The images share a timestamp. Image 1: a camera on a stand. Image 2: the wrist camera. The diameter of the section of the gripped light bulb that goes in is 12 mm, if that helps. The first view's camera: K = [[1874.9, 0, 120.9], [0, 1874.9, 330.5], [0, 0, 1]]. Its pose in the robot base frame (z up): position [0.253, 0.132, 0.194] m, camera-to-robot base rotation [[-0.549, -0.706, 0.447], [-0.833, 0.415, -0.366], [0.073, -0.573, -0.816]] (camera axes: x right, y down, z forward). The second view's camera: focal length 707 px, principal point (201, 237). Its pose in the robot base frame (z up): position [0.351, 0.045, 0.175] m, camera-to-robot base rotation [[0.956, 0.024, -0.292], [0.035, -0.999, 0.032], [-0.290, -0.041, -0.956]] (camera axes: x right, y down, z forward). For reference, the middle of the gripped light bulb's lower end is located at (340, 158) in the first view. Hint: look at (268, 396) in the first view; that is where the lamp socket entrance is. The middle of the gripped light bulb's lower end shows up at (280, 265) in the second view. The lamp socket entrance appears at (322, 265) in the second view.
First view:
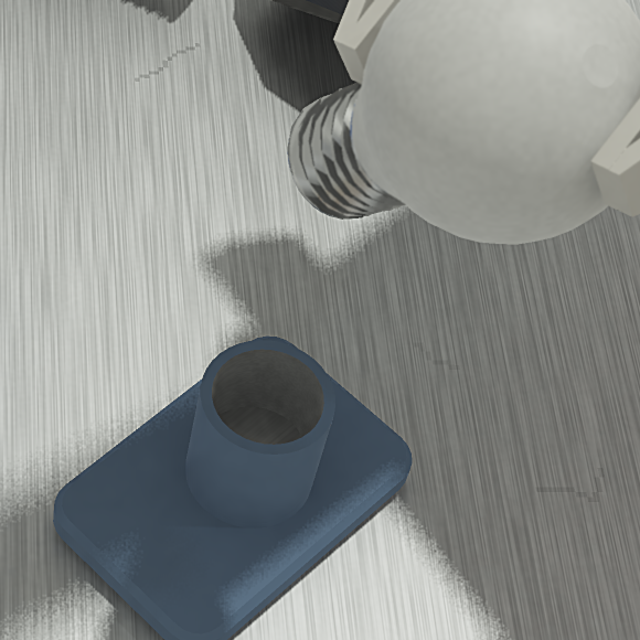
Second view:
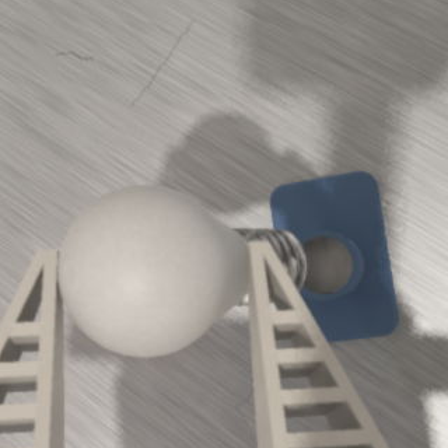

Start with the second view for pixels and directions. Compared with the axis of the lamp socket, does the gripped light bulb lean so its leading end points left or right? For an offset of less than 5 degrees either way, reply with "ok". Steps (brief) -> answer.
Leading end at (280, 265)
30 mm back along its center line: (121, 271)
If it were straight, that would be at (234, 264)
The difference has a component of 126.6 px left
At about 7.52 px/mm, that's 126.6 / 7.52 = 16.8 mm
Its back end leans asin(16.8 / 30) = 34° that way, so its leading end points right
So: Right

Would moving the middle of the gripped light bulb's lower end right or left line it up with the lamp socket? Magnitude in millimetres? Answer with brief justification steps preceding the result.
Leading end at (280, 265), lamp socket at (322, 265)
Gap along the axis ≈ 42.0 mm
Pushed straight in, it lands at (316, 266)
Its miss has a component of 6.1 px left
Scale that way ≈ 4.66 px/mm
Offset = 6.1 / 4.66 = 1.3 mm
So: Right, 1.3 mm

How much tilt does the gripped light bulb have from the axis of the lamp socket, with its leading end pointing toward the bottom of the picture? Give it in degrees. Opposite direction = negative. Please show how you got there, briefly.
Leading end at (280, 265)
30 mm back along its center line: (121, 271)
If it were straight, that would be at (234, 264)
The difference has a component of 6.8 px toward the bottom of the picture
At about 7.96 px/mm, that's 6.8 / 7.96 = 0.9 mm
Its back end leans asin(0.9 / 30) = 2° that way, so its leading end points toward the top of the picture
So: -2

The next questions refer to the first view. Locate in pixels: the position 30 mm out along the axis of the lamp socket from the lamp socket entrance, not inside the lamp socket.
(309, 229)

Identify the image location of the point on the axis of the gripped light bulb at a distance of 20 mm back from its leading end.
(463, 114)

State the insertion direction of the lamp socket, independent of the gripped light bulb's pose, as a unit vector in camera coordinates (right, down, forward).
[-0.07, 0.57, 0.82]

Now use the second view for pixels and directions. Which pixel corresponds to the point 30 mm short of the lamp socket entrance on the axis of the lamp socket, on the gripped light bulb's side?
(300, 264)

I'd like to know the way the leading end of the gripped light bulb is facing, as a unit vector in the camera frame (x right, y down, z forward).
[0.78, 0.00, 0.63]

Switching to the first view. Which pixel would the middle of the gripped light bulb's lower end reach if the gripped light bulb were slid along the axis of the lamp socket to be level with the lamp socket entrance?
(276, 403)
